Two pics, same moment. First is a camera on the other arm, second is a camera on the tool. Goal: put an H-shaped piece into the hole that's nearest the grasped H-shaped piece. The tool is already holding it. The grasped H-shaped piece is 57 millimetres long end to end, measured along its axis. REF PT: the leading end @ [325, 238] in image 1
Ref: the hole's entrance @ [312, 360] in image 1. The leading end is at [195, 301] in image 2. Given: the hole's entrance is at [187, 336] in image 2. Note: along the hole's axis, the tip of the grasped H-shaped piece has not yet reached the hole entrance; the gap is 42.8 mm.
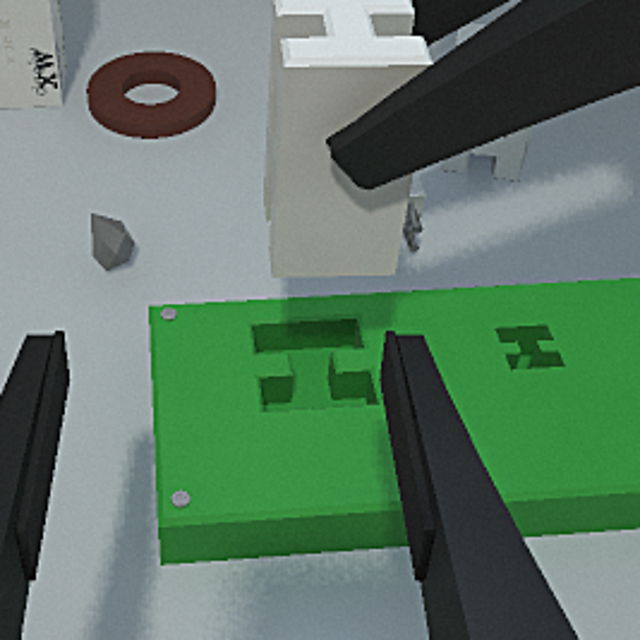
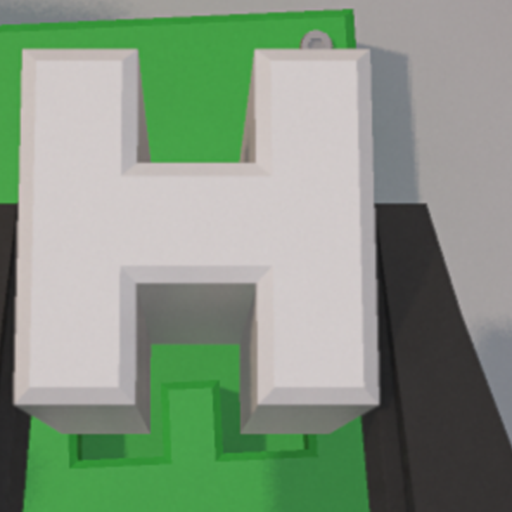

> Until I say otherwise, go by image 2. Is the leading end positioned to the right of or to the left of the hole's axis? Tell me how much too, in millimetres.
1 mm right
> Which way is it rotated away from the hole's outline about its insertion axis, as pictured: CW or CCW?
CW
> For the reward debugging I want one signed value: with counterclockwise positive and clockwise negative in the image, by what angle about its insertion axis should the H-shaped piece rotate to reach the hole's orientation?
3°
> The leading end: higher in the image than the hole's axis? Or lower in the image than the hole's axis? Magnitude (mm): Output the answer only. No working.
0 mm
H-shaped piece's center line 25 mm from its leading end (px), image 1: [335, 152]
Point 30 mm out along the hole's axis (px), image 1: [321, 279]
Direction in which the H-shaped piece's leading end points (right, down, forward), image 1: [-0.01, 0.73, 0.68]
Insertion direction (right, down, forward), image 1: [-0.01, 0.73, 0.68]
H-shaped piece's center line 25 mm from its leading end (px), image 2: [195, 272]
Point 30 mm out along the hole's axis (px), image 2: [187, 312]
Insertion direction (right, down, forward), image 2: [0.00, 0.25, 0.97]
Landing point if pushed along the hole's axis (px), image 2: [194, 337]
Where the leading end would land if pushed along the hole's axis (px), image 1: [312, 357]
